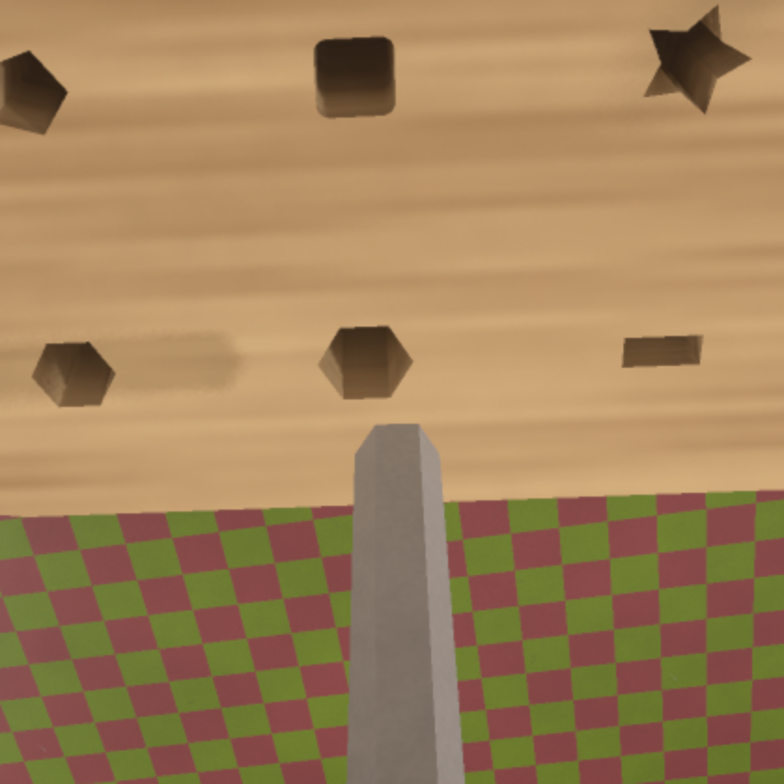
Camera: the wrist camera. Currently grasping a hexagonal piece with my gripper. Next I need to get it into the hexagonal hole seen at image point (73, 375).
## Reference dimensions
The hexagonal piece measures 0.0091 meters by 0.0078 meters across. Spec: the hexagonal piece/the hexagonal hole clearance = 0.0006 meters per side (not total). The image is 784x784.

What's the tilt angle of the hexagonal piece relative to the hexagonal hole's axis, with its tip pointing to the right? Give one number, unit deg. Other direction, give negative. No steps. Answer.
1
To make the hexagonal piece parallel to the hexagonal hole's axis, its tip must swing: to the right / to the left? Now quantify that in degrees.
Left, 1°
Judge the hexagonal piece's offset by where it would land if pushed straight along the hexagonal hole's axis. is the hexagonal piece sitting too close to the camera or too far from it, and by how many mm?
too close to the camera, 8.8 mm
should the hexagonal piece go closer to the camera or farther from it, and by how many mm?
farther from the camera, 8.8 mm
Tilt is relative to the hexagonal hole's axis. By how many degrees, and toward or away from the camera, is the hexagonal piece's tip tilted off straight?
2 degrees, toward the camera.
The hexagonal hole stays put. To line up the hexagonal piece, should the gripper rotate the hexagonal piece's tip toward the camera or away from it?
Rotate the tip 2° away from the camera.
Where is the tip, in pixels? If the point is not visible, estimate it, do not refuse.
[397, 454]
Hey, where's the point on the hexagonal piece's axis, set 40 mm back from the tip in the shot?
[404, 756]
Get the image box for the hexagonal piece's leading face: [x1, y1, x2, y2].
[357, 424, 437, 483]
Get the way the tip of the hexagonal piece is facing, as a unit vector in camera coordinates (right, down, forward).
[0.04, -0.54, 0.84]
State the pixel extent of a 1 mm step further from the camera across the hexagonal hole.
6.9
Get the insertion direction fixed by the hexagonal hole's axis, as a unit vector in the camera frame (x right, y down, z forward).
[0.01, -0.51, 0.86]
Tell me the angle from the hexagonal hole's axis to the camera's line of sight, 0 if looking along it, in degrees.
33°
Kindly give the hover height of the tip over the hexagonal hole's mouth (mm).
20.8 mm
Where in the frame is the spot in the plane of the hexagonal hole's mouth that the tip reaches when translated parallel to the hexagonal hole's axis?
[389, 358]
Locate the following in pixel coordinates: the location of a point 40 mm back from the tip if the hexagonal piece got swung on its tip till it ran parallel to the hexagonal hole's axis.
[421, 743]
